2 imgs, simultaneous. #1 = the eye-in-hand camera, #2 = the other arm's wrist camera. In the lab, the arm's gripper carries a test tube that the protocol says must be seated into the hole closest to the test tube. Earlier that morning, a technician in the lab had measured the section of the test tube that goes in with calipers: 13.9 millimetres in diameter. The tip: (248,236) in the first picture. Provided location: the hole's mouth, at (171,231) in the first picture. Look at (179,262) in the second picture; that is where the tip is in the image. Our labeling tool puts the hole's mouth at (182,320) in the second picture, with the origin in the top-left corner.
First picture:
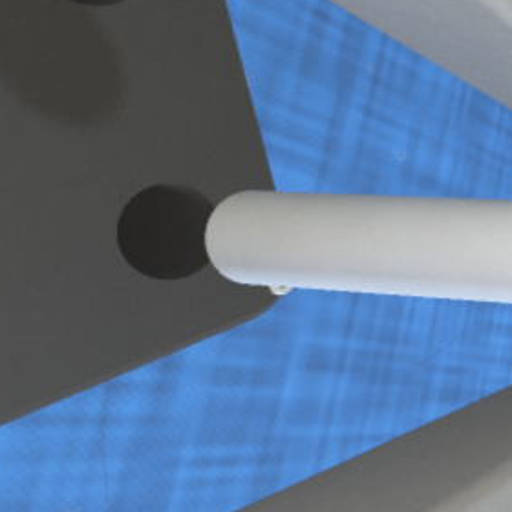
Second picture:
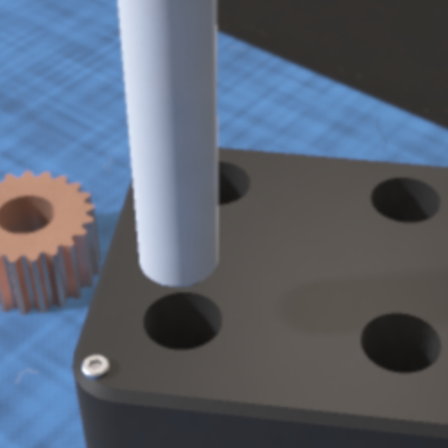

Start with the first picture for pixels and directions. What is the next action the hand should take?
It's lined up and straight, so slide it straight in.
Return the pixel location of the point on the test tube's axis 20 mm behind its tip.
(357,242)
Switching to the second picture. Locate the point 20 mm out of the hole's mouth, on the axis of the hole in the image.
(178,241)
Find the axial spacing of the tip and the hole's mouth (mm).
15.1
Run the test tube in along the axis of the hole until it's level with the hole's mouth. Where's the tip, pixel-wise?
(182,320)
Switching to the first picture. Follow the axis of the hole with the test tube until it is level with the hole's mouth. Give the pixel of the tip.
(171,232)
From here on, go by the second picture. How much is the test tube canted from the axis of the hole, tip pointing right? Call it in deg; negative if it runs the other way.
0
